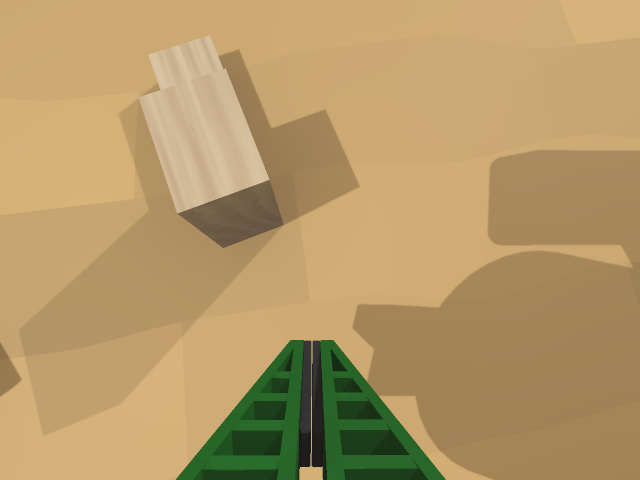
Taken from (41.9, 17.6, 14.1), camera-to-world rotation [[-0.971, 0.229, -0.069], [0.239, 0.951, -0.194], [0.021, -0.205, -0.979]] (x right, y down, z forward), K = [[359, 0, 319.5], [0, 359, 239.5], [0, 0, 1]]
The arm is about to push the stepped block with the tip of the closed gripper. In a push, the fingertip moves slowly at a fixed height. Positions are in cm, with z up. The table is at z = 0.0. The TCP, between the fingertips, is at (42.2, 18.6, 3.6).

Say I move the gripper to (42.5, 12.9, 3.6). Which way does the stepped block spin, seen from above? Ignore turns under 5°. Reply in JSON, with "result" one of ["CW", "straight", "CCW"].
{"result": "CCW"}

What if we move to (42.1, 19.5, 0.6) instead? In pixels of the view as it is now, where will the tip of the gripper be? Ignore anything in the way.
(318, 369)

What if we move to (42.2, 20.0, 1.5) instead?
(321, 387)
